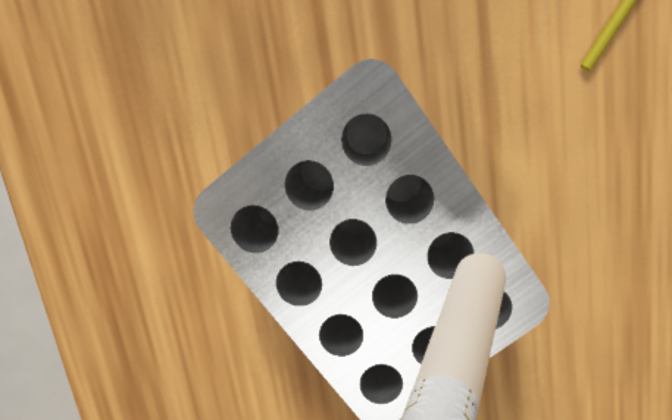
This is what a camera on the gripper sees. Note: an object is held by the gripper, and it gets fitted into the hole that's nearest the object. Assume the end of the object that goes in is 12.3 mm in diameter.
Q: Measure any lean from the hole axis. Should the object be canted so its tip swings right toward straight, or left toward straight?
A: Left

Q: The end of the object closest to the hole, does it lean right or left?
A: It leans right.

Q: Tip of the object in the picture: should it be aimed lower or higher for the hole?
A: lower

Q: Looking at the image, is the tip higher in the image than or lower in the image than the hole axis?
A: higher

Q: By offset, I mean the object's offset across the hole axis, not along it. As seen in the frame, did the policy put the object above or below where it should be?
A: Above
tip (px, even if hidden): (481, 275)
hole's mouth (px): (450, 255)
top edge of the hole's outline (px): (451, 232)
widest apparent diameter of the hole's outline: 48 px
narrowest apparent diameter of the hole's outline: 46 px
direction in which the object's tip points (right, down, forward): [0.26, -0.52, 0.82]
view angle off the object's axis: 26 degrees

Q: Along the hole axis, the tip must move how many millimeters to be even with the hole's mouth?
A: Hard to tell when looking along the axis: roughly 17 to 39 mm. A look from the side would help.
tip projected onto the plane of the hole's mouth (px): (462, 247)
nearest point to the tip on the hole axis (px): (467, 285)
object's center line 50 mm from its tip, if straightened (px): (526, 342)
